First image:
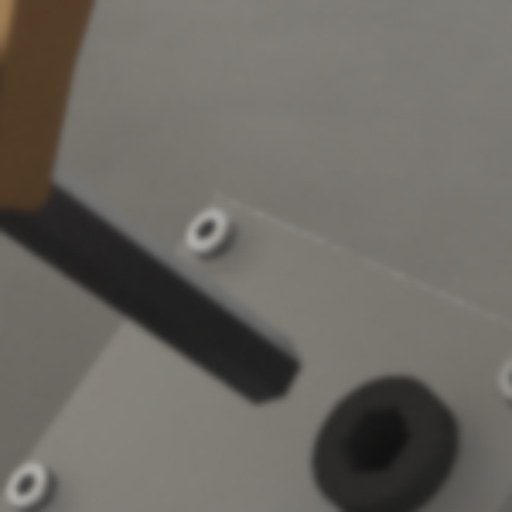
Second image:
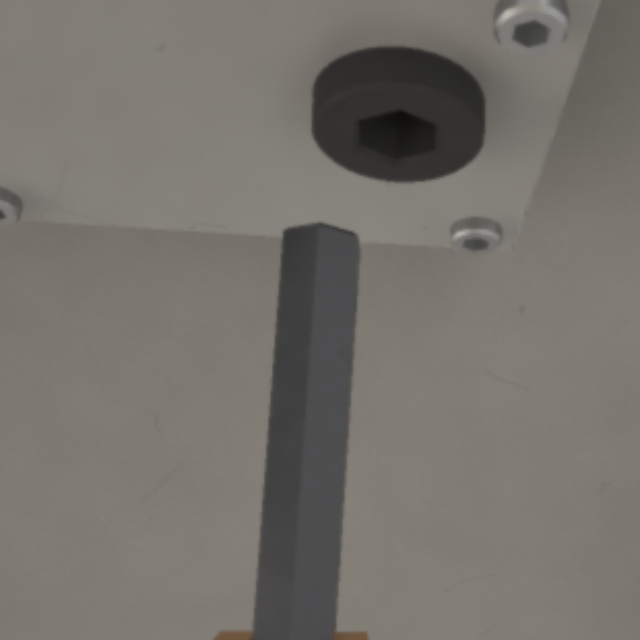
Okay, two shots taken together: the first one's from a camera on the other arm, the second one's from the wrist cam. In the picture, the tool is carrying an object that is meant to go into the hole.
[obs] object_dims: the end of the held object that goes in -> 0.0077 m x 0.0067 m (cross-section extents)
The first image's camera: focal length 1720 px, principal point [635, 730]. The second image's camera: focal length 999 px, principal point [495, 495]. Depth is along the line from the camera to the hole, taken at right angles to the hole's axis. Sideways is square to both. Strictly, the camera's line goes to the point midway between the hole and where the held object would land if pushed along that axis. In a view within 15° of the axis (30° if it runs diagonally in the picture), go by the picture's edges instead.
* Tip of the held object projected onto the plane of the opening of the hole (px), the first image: [329, 424]
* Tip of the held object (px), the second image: [323, 236]
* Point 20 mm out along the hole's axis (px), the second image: [394, 339]
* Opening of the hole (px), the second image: [398, 139]
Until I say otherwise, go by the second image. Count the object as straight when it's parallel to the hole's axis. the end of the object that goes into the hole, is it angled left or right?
right
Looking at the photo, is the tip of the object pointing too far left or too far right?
It's pointing too far right.
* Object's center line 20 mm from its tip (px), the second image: [307, 451]
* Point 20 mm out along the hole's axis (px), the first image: [264, 336]
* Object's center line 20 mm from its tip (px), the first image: [138, 276]
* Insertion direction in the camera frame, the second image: [0.00, -0.98, 0.22]
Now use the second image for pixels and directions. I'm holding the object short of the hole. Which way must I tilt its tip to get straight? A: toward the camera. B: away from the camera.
B
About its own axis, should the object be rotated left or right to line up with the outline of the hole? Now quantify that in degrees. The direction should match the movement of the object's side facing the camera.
3° right
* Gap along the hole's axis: 10.1 mm
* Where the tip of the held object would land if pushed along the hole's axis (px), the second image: [326, 138]
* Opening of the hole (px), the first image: [374, 439]
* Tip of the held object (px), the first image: [276, 375]
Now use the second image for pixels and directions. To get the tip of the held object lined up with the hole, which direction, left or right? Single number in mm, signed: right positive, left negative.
6.7
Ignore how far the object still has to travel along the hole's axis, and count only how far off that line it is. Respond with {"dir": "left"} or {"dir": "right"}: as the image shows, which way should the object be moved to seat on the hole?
{"dir": "right"}
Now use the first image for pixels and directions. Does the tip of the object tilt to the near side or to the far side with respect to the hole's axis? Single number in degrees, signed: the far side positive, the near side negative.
-1
